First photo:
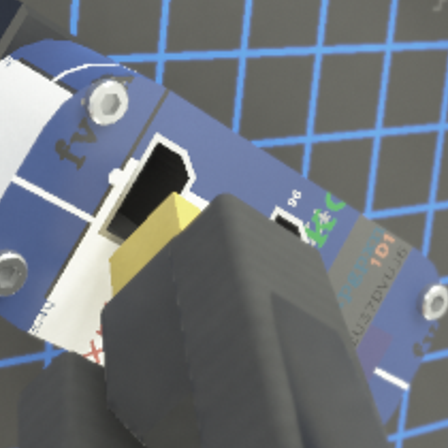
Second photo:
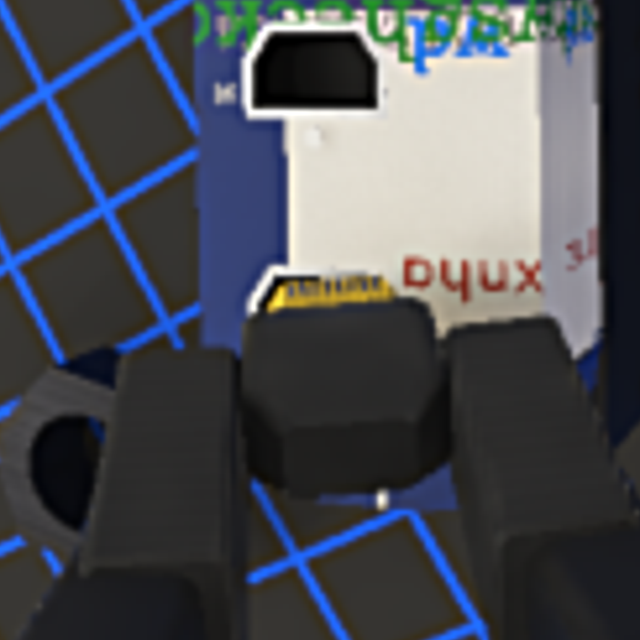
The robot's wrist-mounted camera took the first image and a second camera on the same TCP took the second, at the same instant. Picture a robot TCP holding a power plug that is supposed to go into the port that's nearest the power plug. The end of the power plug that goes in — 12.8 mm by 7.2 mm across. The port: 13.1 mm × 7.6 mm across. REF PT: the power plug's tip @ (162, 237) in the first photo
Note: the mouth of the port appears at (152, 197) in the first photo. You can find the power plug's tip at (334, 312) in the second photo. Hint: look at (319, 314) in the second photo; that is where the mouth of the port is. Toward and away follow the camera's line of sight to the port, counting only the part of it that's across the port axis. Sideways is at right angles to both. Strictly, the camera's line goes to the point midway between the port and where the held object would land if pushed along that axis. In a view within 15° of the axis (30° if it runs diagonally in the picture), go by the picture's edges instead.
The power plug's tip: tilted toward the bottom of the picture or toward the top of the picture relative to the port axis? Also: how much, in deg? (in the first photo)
up, 26 degrees
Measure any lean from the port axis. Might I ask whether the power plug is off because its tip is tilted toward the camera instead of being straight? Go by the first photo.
No
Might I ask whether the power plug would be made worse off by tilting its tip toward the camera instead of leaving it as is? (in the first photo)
No
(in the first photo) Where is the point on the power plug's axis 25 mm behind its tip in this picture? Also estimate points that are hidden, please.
(188, 392)
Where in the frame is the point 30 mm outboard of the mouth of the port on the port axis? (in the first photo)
(298, 298)
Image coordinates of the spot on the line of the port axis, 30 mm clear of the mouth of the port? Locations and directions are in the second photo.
(165, 388)
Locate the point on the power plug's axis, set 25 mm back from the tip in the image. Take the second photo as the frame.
(348, 434)
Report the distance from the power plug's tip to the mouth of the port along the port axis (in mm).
4.3 mm
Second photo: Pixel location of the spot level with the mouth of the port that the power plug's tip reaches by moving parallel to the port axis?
(353, 303)
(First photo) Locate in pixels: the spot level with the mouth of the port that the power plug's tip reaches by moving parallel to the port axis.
(145, 224)
